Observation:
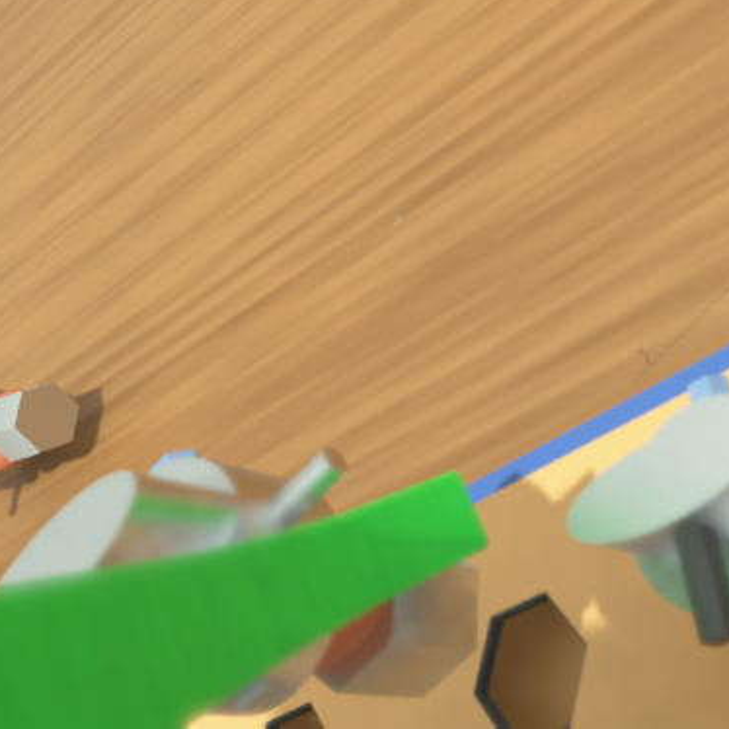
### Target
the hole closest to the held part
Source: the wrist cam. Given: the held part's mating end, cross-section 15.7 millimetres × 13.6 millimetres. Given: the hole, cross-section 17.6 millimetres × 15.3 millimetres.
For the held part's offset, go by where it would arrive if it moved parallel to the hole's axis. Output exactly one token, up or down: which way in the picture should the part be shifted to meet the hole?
down
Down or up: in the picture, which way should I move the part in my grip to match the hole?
down
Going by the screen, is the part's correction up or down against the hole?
The correction is down on the screen.
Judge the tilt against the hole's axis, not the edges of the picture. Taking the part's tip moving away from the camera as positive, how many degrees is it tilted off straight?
3°
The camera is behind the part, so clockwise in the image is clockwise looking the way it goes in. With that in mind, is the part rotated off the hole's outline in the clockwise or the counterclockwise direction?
It's rotated off in the counterclockwise direction.
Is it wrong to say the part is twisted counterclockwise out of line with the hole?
No
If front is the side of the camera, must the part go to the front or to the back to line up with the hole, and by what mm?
To the back, 7.5 mm.
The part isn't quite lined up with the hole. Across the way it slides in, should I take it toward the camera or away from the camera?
away
